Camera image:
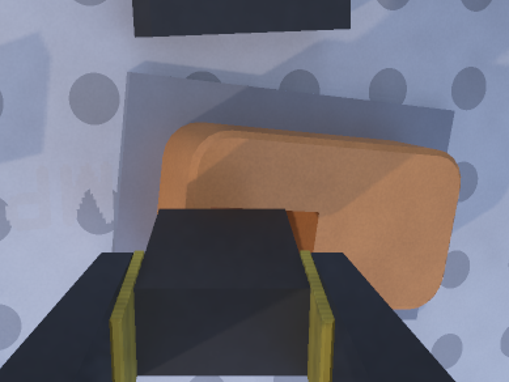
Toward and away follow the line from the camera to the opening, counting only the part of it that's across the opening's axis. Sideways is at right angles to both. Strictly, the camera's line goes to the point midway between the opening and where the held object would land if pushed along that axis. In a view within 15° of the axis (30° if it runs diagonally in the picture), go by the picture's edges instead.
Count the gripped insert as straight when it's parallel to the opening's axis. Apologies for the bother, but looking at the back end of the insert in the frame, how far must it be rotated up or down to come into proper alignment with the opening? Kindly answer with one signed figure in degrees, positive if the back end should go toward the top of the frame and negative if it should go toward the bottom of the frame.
+13°
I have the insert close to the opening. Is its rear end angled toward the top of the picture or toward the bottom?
Bottom
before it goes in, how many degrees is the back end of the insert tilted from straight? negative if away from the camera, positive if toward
+16°
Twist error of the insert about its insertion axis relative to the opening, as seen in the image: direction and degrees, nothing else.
counterclockwise 8°
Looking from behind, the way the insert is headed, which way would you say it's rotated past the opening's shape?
Counterclockwise.
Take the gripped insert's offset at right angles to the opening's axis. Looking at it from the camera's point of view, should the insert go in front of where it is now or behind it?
behind
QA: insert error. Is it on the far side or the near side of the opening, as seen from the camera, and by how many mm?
Near side, 14 mm
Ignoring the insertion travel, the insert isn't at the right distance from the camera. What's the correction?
Move it farther from the camera.
